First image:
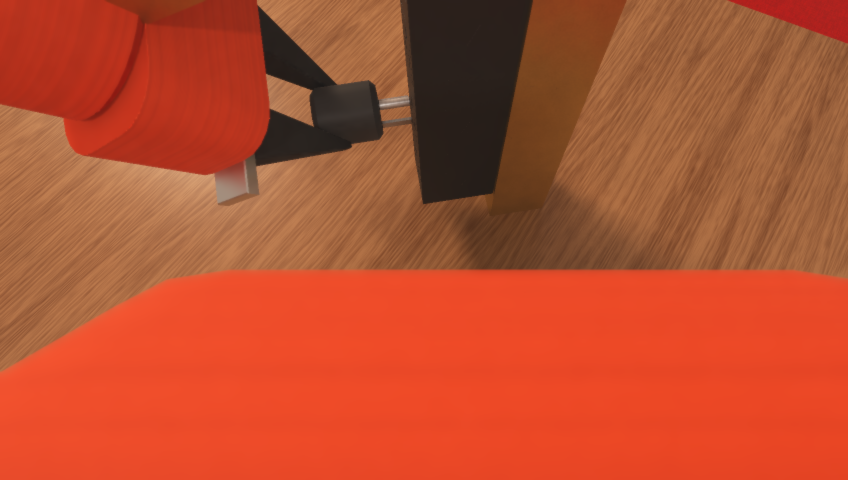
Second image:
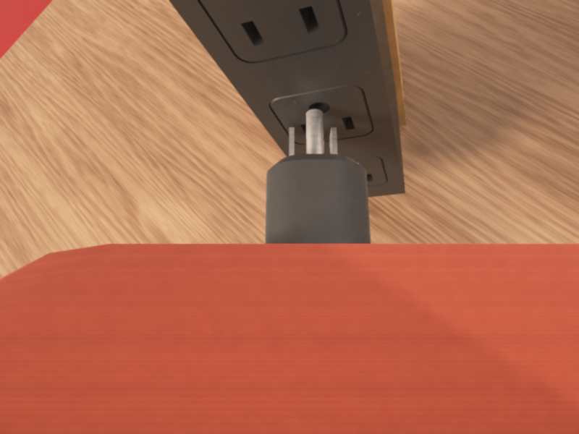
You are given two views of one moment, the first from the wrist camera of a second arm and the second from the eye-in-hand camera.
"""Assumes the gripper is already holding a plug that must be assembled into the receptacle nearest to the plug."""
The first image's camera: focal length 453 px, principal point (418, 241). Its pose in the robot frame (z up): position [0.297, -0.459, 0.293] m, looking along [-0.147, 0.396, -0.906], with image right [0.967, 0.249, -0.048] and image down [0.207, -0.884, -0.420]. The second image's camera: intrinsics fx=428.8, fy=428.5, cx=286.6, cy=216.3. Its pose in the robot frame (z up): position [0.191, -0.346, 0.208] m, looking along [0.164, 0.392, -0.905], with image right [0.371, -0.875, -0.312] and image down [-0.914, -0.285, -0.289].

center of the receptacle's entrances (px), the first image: (412, 110)
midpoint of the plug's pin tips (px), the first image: (410, 105)
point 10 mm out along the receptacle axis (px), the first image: (394, 112)
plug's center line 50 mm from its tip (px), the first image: (320, 119)
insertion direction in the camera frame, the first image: [0.99, -0.15, 0.02]
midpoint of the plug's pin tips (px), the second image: (313, 122)
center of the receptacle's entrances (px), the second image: (324, 118)
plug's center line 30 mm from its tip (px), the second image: (315, 219)
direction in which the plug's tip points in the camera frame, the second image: [0.00, -0.95, 0.30]
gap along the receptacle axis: 0.8 mm
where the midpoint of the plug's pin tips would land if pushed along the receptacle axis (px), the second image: (313, 120)
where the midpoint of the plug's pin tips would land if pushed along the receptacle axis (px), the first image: (411, 105)
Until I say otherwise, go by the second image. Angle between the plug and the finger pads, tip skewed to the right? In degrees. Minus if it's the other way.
0
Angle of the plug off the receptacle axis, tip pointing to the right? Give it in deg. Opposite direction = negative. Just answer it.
0
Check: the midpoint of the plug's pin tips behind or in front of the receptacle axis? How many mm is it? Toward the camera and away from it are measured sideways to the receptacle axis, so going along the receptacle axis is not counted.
behind, 0.8 mm
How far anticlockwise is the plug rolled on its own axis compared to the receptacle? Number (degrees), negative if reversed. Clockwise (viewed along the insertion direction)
-18
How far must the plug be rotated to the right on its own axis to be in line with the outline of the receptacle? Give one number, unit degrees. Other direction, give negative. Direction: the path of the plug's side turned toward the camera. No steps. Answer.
-18
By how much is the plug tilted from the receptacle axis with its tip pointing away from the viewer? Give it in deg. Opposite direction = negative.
0
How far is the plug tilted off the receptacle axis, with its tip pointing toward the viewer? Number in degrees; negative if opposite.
0
